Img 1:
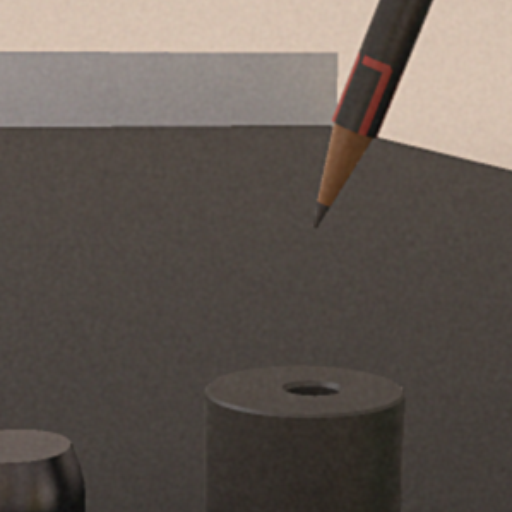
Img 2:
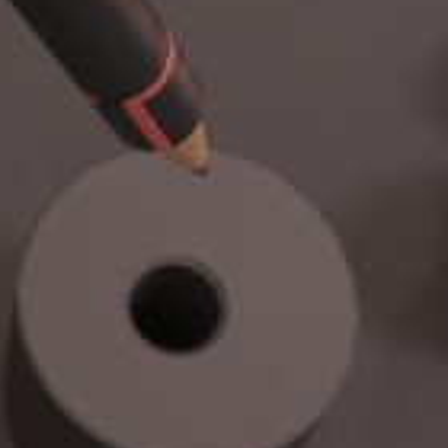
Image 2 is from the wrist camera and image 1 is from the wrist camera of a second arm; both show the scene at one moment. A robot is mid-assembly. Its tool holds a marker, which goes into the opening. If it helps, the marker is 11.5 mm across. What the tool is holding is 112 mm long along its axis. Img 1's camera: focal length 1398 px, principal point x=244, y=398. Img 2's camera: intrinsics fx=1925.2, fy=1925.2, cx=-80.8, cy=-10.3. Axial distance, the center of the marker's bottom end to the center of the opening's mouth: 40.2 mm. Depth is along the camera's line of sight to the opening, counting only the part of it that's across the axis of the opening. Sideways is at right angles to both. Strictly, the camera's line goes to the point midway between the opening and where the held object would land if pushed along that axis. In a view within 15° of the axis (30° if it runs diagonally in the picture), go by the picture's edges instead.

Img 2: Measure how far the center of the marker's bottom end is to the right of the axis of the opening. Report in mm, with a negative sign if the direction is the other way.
-1.9
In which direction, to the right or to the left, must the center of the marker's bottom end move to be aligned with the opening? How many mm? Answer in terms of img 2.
1.9 mm right
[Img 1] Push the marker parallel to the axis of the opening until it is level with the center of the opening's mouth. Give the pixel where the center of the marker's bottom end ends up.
x=311, y=391
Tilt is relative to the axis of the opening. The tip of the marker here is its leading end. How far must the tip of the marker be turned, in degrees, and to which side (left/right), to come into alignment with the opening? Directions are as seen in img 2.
17.9 degrees, left
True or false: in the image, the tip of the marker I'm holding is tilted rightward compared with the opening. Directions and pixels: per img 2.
True
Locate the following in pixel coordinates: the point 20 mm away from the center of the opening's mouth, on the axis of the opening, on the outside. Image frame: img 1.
x=314, y=308
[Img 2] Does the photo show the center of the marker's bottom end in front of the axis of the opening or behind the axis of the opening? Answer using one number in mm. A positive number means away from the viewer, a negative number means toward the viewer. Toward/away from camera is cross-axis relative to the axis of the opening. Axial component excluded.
+2.7
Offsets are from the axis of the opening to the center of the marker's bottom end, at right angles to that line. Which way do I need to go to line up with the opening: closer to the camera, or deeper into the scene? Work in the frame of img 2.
Closer to the camera.
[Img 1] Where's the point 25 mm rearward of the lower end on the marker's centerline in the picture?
x=354, y=128
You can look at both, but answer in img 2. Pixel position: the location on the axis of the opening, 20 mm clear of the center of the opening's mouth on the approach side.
x=192, y=254
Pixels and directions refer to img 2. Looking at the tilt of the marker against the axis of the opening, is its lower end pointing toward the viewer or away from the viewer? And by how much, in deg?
11.1° away
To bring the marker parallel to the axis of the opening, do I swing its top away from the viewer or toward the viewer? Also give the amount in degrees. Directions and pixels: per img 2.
11.1° away
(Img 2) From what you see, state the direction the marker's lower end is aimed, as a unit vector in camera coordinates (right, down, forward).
[0.35, 0.40, 0.85]
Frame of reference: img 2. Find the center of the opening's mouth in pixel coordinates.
x=175, y=305
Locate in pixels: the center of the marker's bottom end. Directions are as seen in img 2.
x=204, y=172
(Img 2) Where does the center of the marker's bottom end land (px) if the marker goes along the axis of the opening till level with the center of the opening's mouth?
x=168, y=284
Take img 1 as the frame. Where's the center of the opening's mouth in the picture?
x=312, y=388
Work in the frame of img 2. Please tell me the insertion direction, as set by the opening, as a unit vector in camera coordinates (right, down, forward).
[0.00, 0.48, 0.87]
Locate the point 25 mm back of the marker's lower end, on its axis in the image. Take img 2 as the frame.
x=155, y=104
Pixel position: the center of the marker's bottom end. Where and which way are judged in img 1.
x=314, y=227
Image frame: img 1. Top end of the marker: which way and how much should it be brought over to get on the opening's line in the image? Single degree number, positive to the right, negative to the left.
-20.6°
